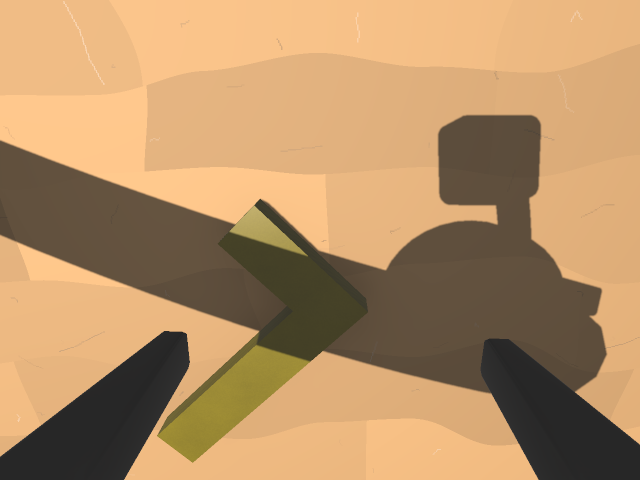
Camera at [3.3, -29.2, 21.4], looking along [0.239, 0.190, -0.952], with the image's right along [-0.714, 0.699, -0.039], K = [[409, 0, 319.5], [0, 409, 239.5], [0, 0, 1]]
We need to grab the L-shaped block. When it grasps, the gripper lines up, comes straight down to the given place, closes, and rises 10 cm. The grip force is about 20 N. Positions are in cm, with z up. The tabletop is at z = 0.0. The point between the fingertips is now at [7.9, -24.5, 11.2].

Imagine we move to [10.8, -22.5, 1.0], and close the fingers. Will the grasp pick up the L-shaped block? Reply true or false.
true

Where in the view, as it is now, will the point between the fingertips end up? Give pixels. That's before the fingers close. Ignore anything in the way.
[322, 303]

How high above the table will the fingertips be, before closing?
1.0 cm

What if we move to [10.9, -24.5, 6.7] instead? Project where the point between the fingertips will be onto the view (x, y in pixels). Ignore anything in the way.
[280, 334]

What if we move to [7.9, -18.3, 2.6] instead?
[419, 336]

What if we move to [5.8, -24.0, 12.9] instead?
[411, 356]
